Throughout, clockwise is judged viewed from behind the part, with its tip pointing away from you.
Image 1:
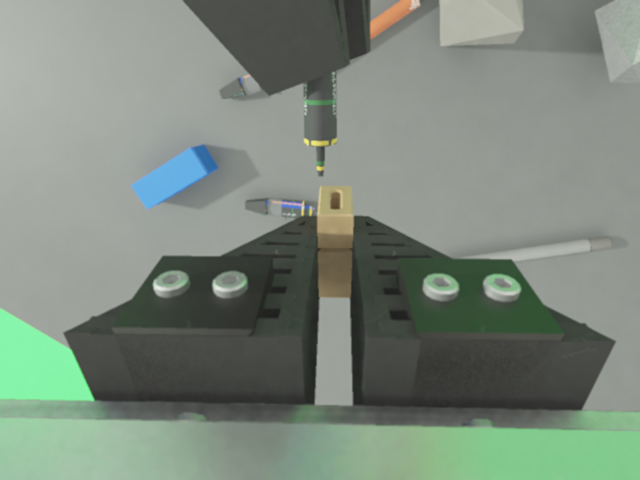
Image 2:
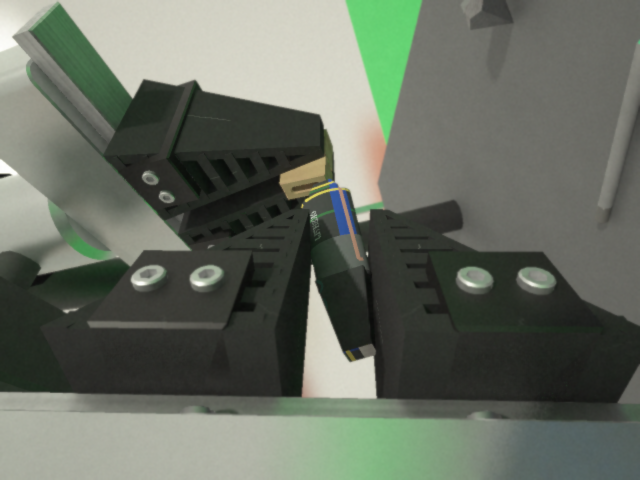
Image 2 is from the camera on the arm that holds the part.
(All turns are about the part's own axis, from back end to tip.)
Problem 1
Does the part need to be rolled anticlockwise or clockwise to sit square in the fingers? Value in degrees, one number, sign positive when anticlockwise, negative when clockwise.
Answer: -17
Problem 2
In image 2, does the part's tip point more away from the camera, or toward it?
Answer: Away
